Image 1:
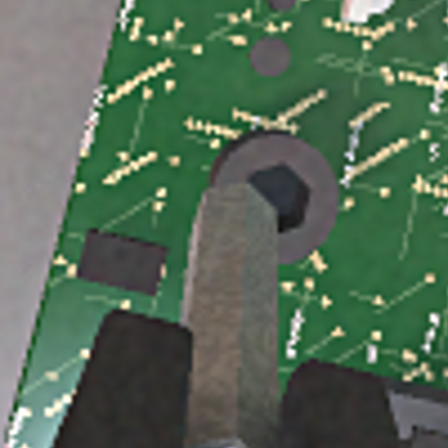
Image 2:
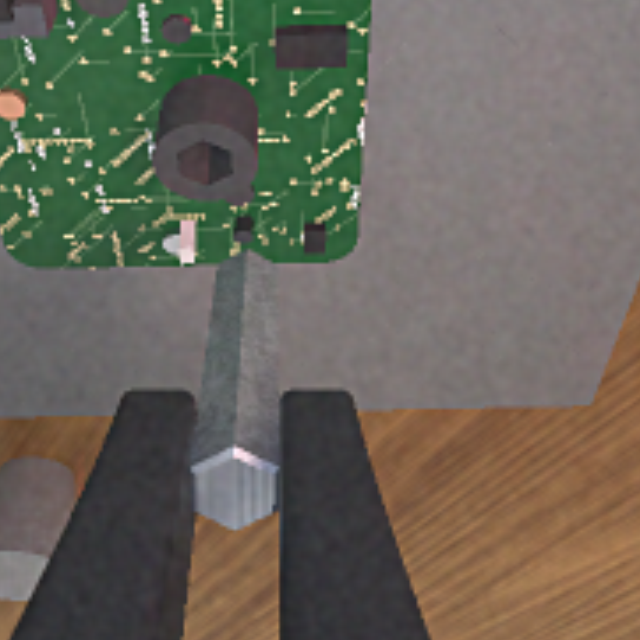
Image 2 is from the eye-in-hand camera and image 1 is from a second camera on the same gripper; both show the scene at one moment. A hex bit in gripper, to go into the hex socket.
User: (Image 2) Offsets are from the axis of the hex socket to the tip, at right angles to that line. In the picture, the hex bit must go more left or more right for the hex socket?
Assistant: More left
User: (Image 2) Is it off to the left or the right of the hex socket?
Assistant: right
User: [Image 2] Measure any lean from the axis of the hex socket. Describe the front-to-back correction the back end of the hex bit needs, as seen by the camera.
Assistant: Leaning away from the camera
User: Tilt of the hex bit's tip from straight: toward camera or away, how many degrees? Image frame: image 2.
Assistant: Away, 21.8°
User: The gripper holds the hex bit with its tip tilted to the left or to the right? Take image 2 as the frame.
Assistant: The tip is tilted to the right.
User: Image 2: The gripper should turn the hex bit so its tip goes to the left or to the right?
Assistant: So the tip goes to the left.
